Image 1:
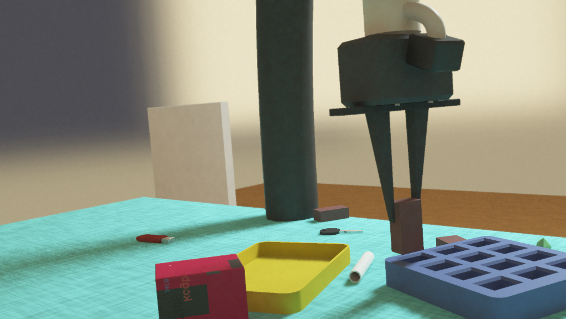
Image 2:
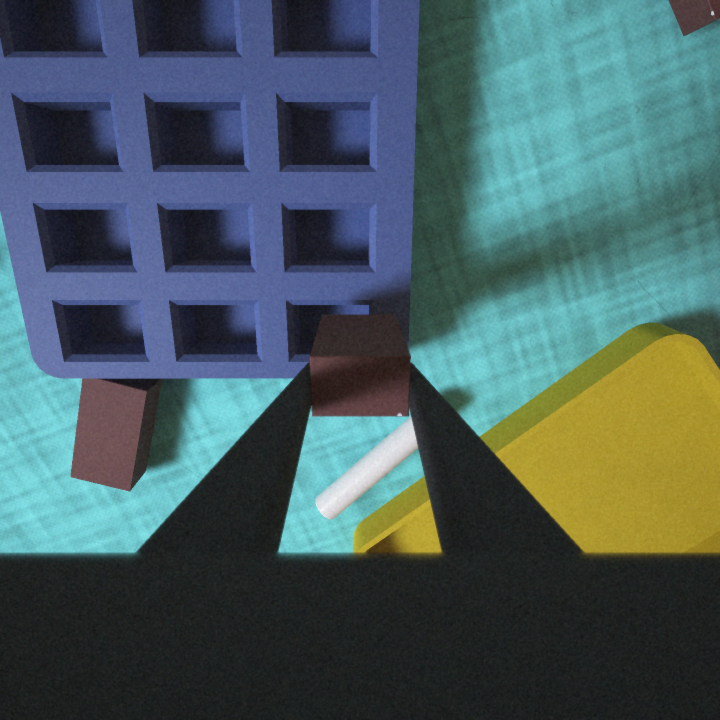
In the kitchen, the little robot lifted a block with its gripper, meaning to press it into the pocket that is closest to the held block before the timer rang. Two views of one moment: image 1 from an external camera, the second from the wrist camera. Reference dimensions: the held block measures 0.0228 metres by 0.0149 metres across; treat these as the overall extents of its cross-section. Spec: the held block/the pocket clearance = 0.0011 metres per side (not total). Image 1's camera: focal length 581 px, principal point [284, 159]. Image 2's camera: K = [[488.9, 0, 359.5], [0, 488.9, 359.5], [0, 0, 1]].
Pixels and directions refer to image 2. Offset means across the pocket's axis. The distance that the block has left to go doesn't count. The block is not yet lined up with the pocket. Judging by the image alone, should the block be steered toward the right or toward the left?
Toward the left
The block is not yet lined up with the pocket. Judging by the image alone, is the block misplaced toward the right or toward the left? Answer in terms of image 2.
Toward the right
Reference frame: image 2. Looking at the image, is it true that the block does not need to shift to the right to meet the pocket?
Yes
